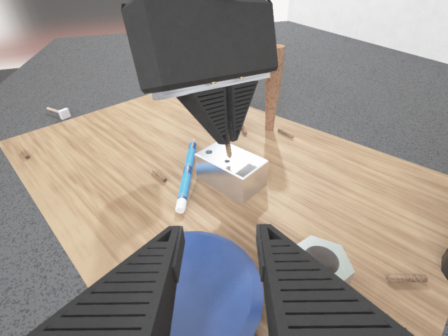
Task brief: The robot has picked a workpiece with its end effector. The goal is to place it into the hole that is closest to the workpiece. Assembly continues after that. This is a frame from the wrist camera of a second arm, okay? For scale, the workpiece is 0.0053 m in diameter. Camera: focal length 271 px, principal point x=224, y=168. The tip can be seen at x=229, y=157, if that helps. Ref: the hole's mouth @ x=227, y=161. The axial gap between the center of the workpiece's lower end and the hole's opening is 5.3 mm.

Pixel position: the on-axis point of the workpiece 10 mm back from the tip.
x=228, y=148
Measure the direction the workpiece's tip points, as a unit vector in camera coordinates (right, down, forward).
[0.16, 0.94, 0.32]
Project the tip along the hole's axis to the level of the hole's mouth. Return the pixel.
x=230, y=162
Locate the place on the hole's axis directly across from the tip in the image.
x=227, y=156
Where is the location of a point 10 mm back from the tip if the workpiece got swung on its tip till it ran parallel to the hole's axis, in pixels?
x=229, y=149
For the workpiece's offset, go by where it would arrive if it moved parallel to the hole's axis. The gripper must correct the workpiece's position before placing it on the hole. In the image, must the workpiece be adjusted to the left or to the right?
To the left
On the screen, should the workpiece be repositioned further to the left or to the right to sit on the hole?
It should be repositioned further to the left.
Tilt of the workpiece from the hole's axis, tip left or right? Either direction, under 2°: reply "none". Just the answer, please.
Right
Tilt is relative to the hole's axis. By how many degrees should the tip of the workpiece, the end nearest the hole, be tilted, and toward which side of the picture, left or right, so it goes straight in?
8° to the left
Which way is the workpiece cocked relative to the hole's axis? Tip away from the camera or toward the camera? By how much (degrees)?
Hard to tell from this view: probably between 23° toward and 8° away. I'd look again from closer, or from another side.
